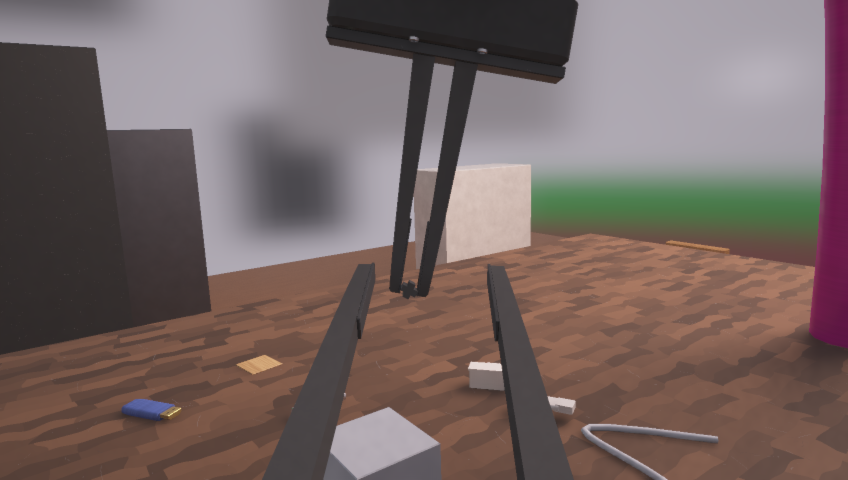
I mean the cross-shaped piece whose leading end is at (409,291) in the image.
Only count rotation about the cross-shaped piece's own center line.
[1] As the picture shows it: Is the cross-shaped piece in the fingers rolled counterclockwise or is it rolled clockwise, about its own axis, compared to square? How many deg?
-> Clockwise, 18 degrees
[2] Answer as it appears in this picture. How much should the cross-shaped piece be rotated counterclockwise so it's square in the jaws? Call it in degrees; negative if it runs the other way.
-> 18
